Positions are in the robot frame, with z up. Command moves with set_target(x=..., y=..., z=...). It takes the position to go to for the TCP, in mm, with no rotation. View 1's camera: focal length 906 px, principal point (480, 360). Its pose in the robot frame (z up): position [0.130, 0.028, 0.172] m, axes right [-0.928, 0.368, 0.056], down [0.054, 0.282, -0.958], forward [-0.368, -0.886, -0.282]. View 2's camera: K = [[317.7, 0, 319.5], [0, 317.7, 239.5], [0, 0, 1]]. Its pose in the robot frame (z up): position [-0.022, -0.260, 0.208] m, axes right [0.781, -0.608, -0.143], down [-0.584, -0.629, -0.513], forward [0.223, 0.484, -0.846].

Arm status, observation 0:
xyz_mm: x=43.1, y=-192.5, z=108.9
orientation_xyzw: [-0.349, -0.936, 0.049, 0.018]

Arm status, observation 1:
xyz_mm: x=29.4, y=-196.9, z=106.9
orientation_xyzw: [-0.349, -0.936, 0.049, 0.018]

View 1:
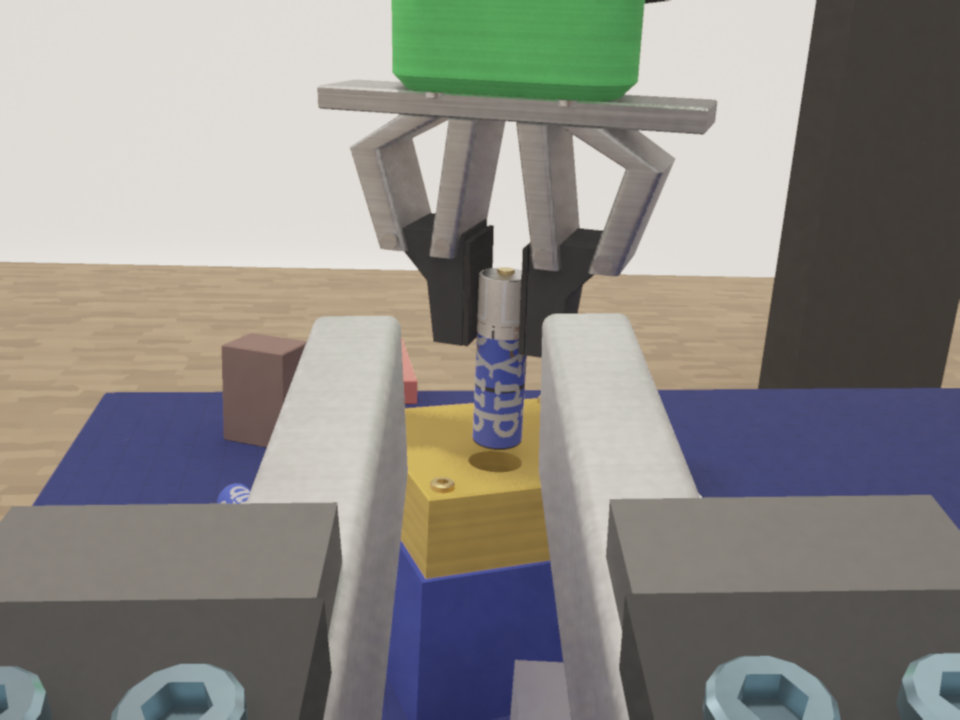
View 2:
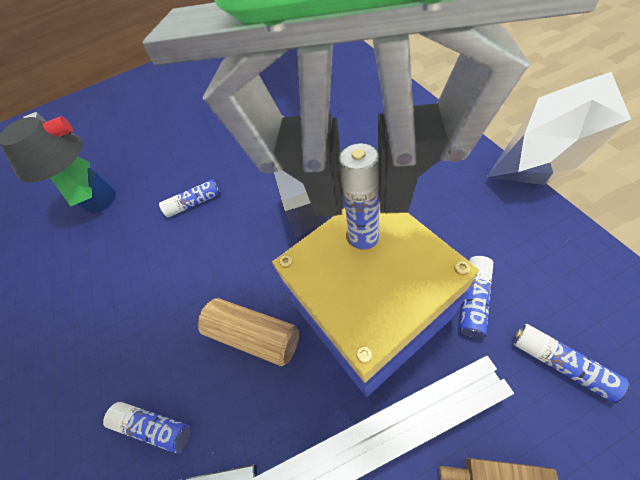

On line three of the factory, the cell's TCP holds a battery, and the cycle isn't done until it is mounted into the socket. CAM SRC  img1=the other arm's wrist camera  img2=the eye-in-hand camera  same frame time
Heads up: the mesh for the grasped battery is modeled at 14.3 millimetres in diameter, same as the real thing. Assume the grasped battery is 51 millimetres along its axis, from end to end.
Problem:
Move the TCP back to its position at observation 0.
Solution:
set_target(x=43.1, y=-192.5, z=108.9)
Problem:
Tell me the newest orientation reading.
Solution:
[-0.349, -0.936, 0.049, 0.018]
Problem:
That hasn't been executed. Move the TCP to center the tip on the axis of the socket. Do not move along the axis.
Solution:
set_target(x=31.4, y=-192.7, z=106.9)
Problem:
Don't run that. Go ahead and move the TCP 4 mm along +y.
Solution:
set_target(x=29.4, y=-192.9, z=106.9)
